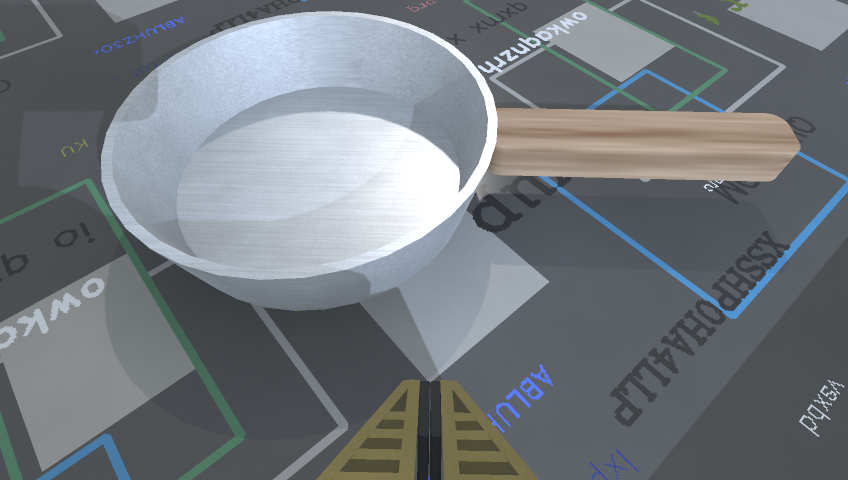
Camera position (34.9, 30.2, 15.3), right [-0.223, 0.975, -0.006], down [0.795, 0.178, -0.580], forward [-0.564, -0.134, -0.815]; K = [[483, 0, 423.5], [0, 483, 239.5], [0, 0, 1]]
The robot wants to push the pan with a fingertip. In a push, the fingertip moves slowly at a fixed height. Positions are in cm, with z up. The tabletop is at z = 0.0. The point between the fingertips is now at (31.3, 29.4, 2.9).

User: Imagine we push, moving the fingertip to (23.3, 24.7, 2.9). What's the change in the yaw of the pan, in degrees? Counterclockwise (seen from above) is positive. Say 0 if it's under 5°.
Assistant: 0

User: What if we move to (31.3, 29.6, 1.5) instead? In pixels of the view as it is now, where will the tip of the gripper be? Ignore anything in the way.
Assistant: (437, 419)

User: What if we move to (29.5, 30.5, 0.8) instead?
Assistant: (478, 373)
